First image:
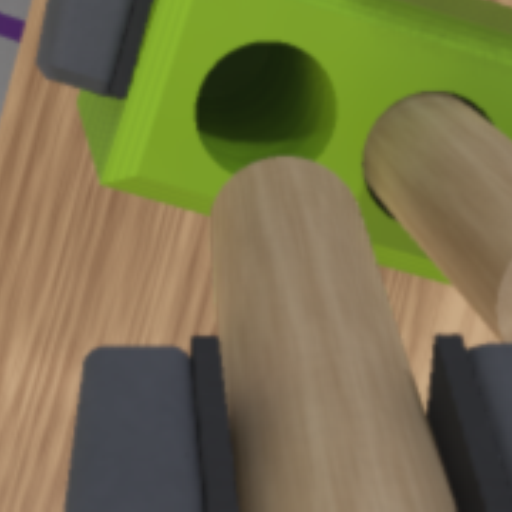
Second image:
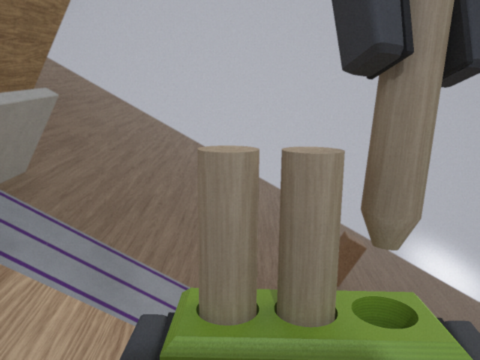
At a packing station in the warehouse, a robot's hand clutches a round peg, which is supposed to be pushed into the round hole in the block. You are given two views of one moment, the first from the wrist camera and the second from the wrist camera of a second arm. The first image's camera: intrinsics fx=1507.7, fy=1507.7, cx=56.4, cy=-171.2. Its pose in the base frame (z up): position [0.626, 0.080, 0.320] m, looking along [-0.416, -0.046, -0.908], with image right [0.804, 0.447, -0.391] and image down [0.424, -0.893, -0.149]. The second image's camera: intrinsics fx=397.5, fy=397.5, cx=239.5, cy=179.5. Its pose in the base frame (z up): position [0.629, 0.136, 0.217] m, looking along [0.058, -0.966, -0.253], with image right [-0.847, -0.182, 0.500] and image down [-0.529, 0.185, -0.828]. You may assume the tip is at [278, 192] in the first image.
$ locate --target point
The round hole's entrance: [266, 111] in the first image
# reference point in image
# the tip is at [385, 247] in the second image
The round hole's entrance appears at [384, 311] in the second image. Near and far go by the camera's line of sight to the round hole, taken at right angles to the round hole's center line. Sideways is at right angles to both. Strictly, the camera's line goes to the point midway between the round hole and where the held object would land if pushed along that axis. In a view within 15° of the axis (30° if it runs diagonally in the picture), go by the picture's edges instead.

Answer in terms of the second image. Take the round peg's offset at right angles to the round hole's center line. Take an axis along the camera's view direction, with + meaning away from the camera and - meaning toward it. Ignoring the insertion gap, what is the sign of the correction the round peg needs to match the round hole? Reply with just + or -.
-

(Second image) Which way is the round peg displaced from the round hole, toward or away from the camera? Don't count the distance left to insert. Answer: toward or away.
away

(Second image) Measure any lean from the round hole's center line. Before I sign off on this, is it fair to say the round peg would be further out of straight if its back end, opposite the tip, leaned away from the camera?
Yes

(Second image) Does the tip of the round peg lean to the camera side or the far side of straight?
It leans to the camera side, by 8°.
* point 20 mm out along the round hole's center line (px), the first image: [320, 184]
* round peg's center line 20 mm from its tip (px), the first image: [301, 313]
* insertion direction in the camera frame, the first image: [-0.06, -0.08, 0.99]
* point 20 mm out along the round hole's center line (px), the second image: [392, 213]
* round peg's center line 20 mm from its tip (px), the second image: [399, 147]
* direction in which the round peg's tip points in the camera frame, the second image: [-0.11, 0.99, 0.08]
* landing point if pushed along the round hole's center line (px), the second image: [380, 302]
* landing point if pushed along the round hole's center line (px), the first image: [248, 147]
